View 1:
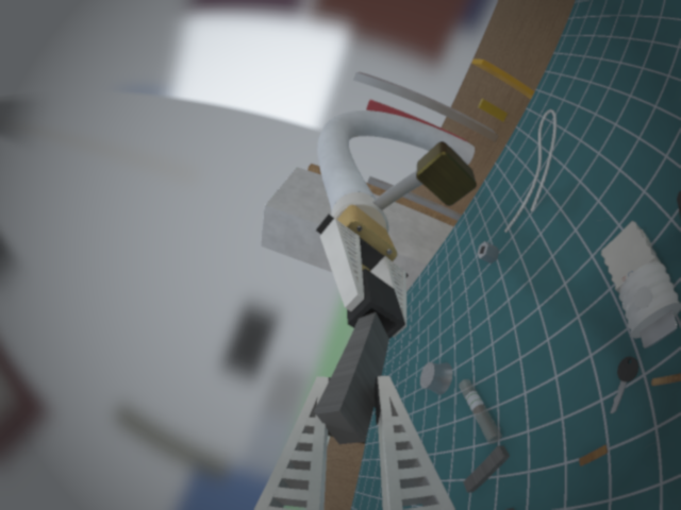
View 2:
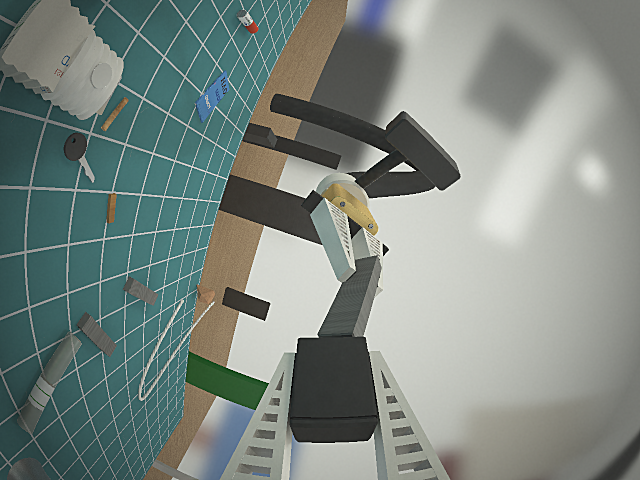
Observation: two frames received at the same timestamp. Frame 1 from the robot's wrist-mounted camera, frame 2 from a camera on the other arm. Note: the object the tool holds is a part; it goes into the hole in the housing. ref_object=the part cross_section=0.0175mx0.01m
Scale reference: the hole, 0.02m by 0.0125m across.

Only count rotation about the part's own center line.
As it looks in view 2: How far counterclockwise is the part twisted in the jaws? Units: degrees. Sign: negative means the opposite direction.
-27
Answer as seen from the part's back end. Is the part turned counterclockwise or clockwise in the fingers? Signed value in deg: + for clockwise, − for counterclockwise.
-27
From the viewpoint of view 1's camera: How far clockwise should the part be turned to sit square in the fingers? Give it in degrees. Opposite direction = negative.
+27
